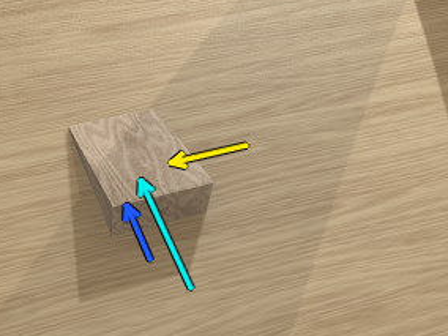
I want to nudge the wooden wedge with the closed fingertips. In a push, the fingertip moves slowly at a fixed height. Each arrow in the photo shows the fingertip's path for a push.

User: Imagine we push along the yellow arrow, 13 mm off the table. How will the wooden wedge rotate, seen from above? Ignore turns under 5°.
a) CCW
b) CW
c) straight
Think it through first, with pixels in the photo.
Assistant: The push goes from [246, 145] to [171, 162].
In the photo, it goes mostly left.
The center of mass is at [141, 173]. Projected to the push's height, it's at [142, 168].
The push's line passes through the center of mass.
Pushing left, through the center of mass, slides it with almost no turn.
Answer: c
